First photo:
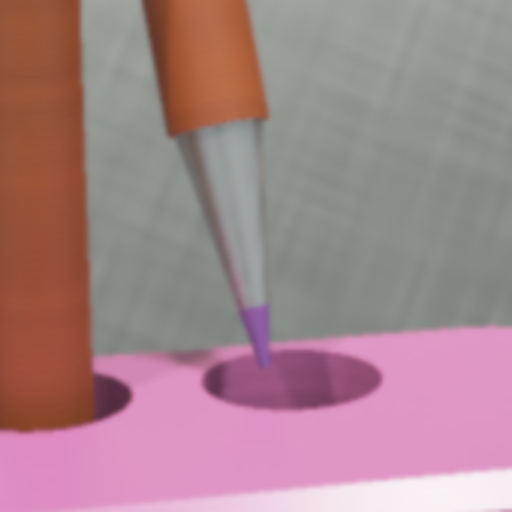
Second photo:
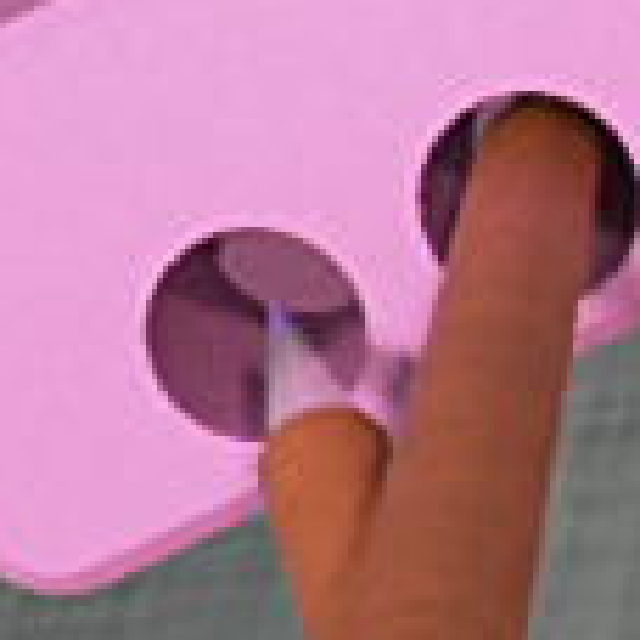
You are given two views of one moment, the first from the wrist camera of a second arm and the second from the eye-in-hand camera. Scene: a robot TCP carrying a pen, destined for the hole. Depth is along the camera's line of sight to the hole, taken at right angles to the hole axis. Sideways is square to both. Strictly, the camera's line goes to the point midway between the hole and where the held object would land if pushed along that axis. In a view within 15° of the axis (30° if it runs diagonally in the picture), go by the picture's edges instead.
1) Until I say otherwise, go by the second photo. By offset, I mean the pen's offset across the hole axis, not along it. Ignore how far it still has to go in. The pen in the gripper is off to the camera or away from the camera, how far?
To the camera, 2.6 mm.
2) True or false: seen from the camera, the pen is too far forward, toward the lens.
True
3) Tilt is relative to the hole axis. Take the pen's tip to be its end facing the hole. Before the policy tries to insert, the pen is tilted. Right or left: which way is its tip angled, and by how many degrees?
Left, 19 degrees
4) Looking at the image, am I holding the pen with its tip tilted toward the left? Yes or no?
Yes
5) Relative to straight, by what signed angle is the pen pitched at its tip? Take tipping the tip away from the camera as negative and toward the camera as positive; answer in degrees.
+7°
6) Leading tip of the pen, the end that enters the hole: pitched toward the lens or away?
Toward the lens
